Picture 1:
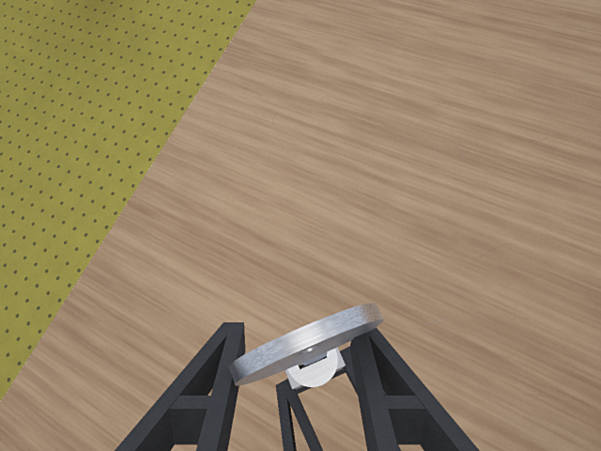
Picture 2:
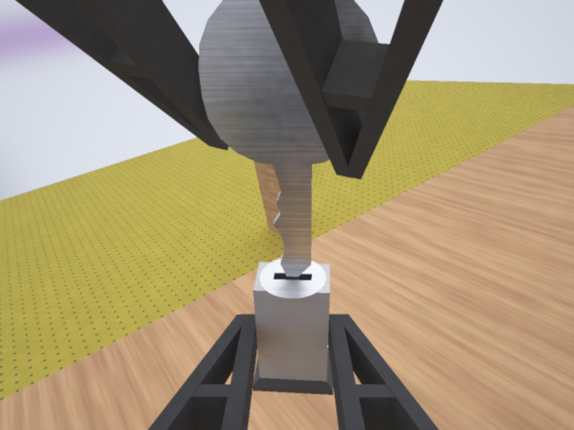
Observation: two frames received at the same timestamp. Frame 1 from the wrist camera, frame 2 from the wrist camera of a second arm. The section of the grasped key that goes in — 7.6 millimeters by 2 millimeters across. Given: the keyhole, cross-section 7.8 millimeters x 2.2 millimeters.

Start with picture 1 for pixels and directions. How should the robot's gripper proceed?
It's lined up and straight, so guide it straight in.
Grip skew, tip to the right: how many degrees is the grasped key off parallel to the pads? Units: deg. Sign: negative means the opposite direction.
2.8
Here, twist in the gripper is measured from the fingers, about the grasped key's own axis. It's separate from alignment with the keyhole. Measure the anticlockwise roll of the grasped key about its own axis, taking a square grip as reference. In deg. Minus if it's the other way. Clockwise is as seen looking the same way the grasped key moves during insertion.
22.6
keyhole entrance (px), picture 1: (311, 359)
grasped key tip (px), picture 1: (311, 358)
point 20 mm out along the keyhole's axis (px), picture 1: (310, 353)
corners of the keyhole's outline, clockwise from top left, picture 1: (296, 361), (323, 349), (327, 357), (299, 369)
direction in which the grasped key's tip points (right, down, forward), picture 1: [0.04, 0.35, 0.93]
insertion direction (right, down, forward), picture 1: [0.04, 0.35, 0.93]
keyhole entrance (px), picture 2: (292, 276)
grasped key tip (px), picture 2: (292, 273)
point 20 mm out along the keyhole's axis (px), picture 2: (291, 188)
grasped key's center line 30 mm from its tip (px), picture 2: (289, 130)
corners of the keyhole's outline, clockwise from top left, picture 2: (274, 272), (312, 273), (311, 280), (273, 279)
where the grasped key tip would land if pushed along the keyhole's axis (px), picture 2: (292, 276)
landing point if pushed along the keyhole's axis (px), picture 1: (311, 359)
